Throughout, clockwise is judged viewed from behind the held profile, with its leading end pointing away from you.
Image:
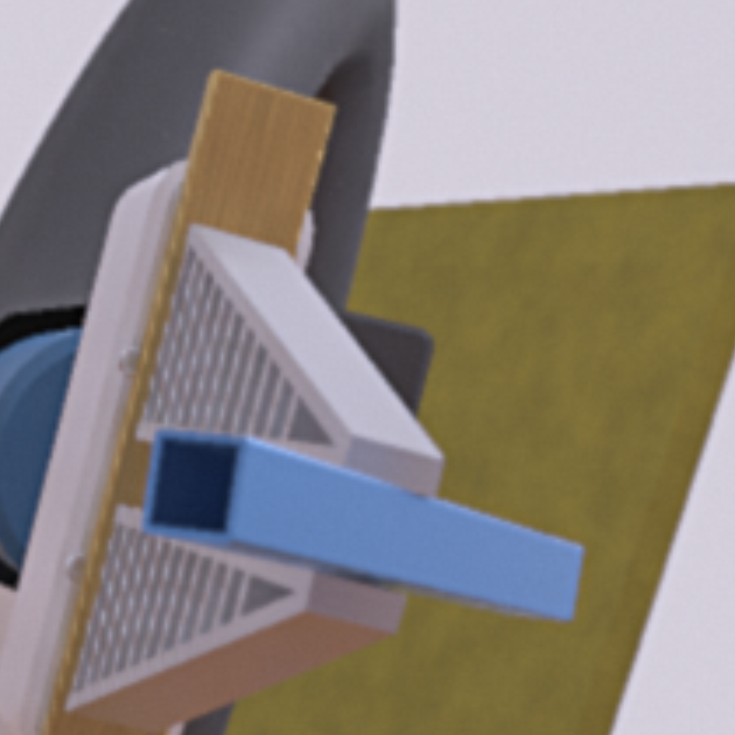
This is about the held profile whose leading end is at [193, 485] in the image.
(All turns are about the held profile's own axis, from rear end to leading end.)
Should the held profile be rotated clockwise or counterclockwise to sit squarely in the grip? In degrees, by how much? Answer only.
Counterclockwise, 7 degrees
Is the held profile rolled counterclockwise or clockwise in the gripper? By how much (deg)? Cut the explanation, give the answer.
Clockwise, 7 degrees
